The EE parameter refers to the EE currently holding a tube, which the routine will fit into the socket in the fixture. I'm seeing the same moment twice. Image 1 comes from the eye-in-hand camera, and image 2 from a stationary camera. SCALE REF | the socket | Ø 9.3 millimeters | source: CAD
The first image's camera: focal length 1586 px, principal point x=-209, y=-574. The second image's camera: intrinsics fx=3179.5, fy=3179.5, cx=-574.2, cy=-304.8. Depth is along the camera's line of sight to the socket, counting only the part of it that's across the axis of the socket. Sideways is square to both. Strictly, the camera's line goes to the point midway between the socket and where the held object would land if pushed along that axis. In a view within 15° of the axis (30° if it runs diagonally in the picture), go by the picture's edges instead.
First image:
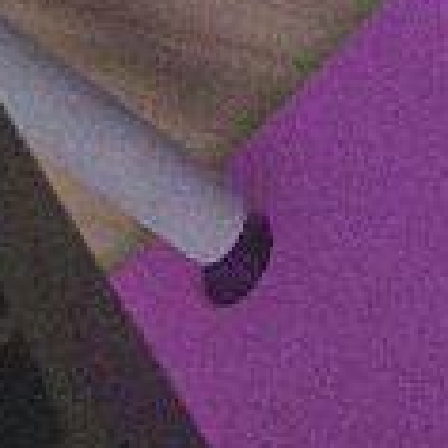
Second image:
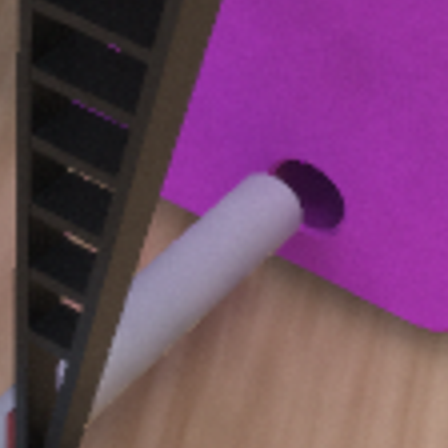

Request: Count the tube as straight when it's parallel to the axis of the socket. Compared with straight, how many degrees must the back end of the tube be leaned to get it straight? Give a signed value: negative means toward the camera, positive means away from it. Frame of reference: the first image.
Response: +2°
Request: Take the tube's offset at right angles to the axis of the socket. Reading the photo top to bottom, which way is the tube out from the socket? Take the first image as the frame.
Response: Toward the top
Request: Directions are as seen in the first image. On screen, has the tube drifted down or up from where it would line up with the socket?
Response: Up
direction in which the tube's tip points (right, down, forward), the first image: [0.77, 0.61, 0.17]
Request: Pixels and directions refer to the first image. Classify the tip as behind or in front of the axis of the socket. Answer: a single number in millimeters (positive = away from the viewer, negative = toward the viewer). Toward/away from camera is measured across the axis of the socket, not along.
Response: -1.5
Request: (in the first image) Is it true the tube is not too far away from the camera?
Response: Yes
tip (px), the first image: x=214, y=221
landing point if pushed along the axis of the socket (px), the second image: x=292, y=185
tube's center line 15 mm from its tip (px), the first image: x=99, y=138
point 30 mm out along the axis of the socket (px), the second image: x=154, y=338
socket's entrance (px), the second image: x=305, y=198
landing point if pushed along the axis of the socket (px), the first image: x=248, y=248
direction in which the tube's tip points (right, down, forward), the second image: [0.69, -0.39, 0.61]
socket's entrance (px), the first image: x=232, y=254
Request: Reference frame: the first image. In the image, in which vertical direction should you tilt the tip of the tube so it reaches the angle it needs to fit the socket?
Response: Down
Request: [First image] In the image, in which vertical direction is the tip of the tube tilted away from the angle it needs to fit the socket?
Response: Up
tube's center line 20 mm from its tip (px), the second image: x=173, y=292
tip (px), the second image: x=270, y=205
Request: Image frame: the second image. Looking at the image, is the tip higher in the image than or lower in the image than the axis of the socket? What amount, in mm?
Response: 2.0 mm higher
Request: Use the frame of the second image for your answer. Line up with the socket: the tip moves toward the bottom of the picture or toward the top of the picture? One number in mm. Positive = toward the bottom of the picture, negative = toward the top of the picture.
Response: 2.0
